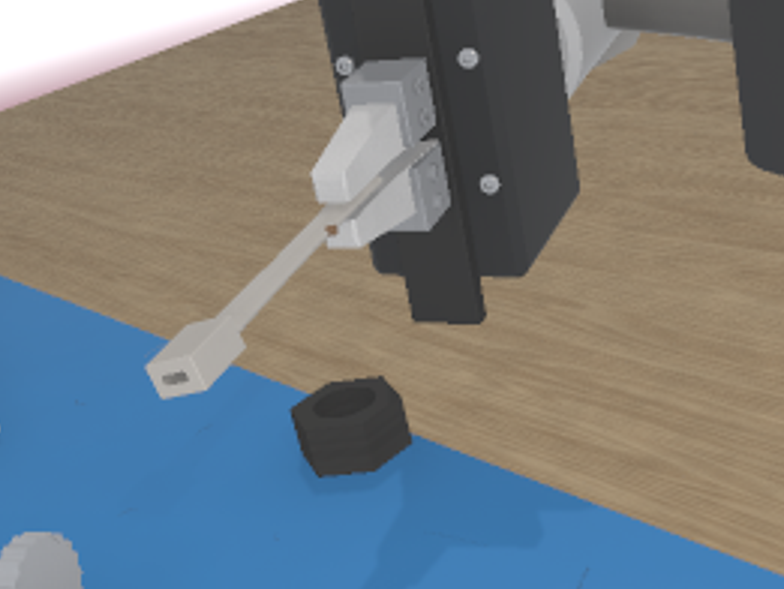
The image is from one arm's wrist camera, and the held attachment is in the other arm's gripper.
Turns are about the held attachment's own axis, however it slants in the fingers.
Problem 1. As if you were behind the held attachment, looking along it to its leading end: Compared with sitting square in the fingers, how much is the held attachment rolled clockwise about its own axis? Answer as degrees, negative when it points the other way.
+13.9
